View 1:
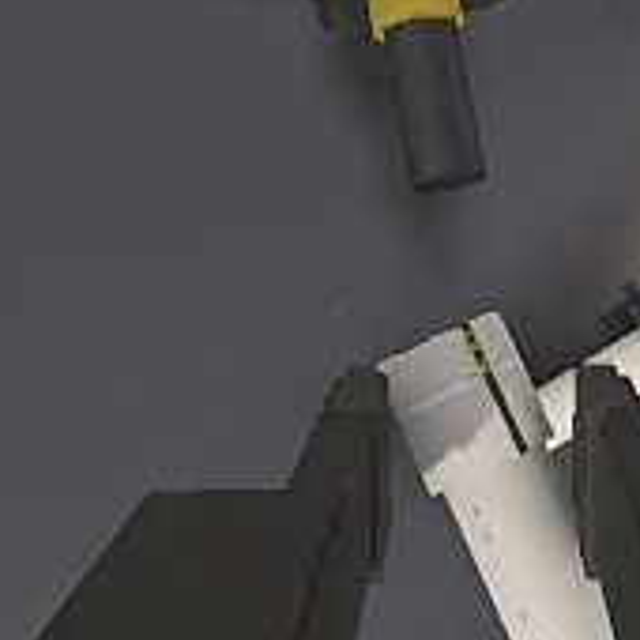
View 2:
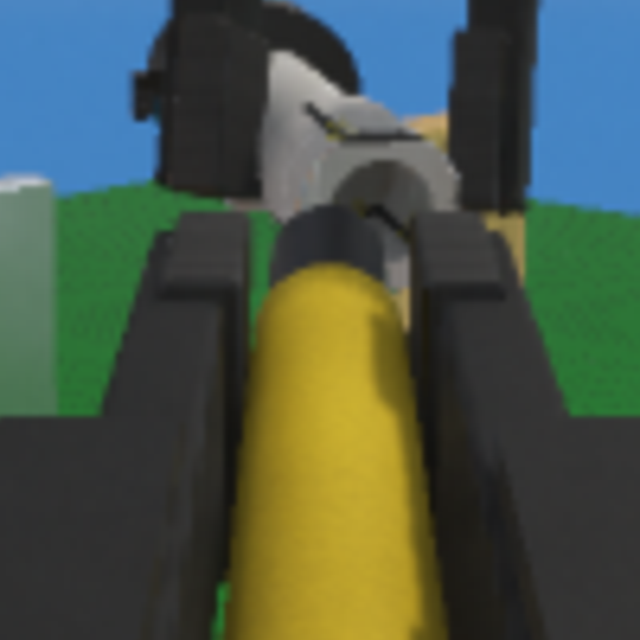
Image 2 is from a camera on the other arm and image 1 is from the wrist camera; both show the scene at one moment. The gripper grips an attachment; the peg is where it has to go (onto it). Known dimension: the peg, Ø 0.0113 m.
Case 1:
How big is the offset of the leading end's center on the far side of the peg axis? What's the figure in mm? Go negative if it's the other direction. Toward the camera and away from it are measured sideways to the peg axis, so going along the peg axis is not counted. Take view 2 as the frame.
1.7
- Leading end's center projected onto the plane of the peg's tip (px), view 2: (388, 270)
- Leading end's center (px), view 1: (436, 340)
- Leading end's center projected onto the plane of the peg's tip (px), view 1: (408, 192)
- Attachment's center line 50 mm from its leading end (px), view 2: (282, 119)
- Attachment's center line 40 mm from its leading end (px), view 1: (557, 602)
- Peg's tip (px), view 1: (449, 182)
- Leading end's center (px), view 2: (381, 212)
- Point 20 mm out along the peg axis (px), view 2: (326, 207)
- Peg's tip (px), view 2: (327, 259)
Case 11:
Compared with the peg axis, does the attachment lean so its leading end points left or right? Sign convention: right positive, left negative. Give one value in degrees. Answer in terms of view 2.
14
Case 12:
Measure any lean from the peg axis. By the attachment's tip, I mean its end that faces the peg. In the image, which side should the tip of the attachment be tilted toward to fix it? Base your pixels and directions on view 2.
Left
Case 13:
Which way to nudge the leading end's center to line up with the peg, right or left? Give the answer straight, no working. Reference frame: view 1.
Right
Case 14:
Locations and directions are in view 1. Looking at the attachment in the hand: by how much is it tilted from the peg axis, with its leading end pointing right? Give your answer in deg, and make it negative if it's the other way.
-14
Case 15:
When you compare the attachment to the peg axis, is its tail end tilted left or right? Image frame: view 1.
Right
